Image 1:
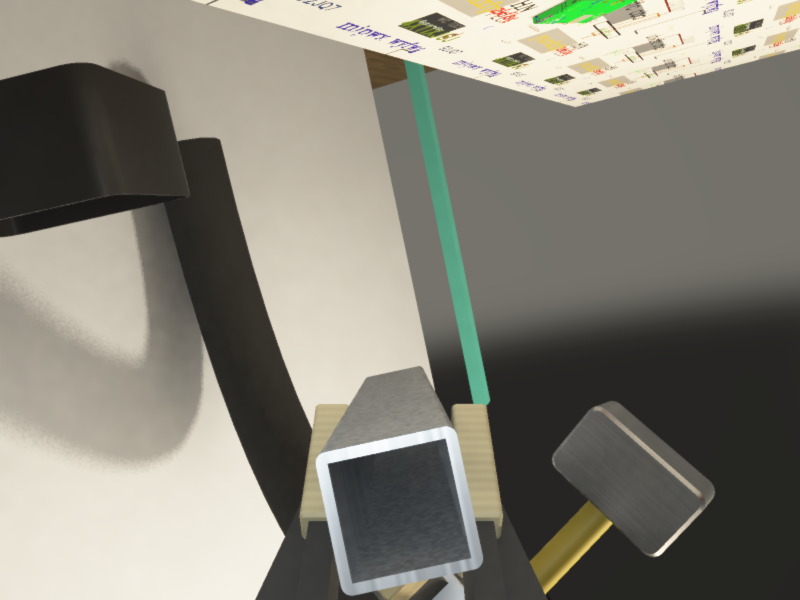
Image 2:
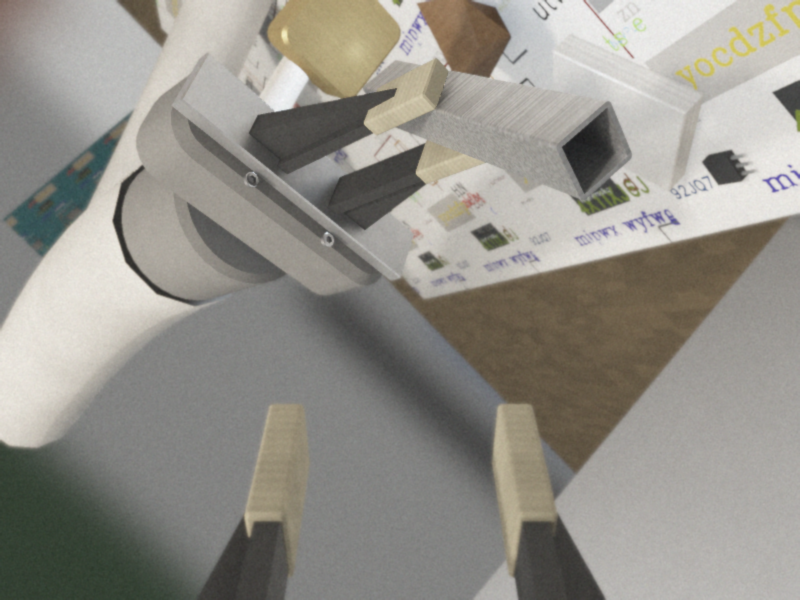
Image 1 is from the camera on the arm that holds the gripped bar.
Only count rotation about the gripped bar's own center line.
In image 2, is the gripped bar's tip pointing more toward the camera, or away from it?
Toward
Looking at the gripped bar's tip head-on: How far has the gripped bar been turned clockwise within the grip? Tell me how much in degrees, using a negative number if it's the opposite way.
12.0
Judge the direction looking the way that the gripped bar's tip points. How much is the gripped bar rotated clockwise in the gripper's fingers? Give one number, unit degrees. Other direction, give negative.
-12.0
